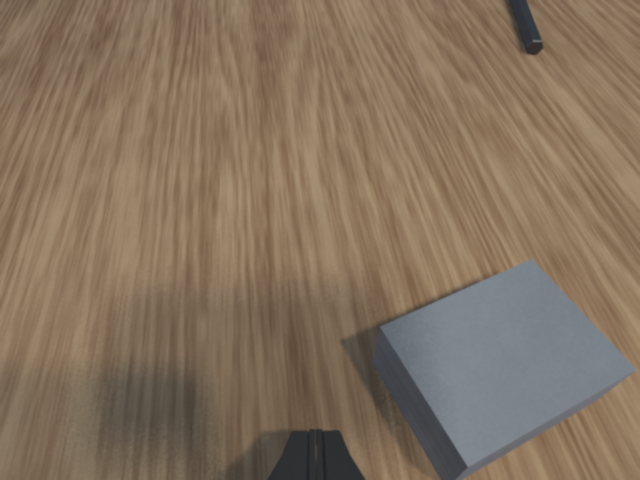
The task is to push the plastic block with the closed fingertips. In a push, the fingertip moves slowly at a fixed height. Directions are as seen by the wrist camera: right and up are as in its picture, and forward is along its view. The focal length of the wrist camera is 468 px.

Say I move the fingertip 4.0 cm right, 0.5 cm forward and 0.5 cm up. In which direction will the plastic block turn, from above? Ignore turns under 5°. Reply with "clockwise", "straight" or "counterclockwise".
counterclockwise
